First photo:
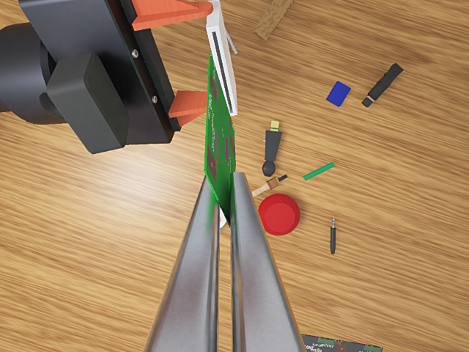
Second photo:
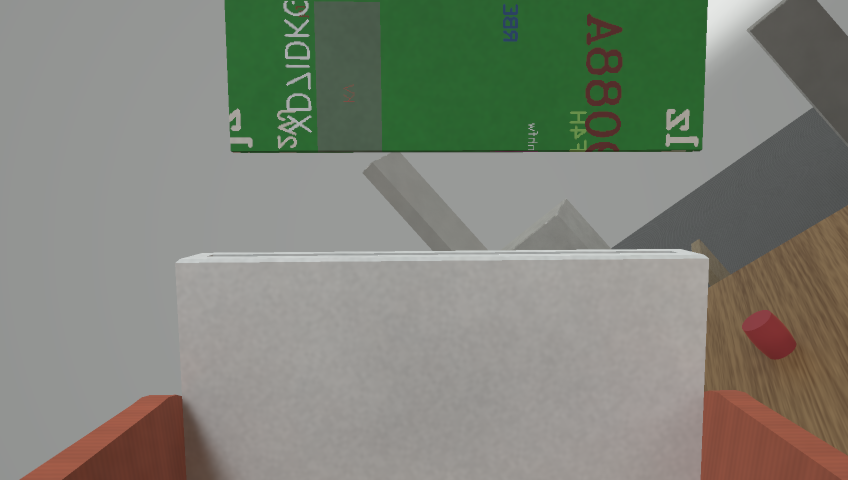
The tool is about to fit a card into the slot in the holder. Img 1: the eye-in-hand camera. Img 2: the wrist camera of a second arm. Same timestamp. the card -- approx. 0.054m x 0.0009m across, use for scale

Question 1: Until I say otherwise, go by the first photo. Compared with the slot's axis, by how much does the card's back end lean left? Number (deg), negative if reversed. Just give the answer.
0
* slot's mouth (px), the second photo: (441, 253)
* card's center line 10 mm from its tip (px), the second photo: (471, 62)
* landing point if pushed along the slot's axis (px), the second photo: (471, 254)
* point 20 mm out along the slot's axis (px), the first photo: (224, 96)
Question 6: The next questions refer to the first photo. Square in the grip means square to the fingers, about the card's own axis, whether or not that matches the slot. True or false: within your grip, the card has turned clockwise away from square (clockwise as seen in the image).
False
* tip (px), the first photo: (222, 93)
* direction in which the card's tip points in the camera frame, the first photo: [-0.03, -0.75, 0.66]
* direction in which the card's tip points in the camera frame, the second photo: [0.01, 1.00, 0.10]
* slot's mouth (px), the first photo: (223, 76)
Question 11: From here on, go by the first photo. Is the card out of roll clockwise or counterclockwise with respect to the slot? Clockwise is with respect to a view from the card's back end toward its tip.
counterclockwise
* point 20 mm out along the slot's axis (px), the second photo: (440, 81)
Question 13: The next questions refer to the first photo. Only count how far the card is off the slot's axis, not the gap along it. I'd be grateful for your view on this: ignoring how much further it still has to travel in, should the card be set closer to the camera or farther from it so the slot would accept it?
closer
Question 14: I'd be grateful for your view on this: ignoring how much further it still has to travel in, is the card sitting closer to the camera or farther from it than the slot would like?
farther
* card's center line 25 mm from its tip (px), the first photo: (223, 120)
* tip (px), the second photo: (471, 152)
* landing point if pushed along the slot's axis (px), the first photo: (222, 82)
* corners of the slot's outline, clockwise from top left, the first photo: (211, 32), (215, 31), (233, 112), (230, 113)
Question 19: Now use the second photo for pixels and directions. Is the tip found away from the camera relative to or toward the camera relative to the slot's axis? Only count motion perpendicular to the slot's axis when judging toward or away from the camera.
toward
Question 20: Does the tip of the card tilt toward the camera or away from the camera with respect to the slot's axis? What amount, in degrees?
0°
